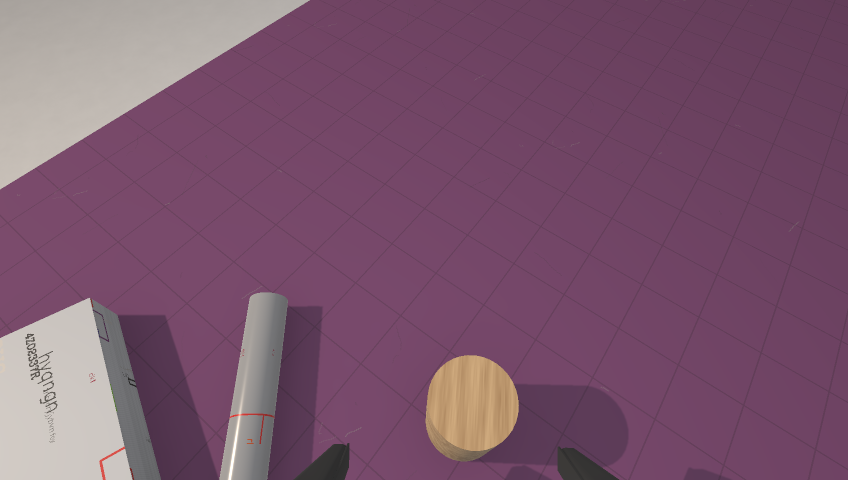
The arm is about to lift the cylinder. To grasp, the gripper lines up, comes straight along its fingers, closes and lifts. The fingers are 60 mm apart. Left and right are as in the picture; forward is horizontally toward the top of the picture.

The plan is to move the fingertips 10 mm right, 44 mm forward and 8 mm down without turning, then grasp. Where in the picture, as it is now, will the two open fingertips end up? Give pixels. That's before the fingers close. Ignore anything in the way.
[390, 320] and [557, 323]

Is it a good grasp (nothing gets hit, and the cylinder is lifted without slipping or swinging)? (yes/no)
no
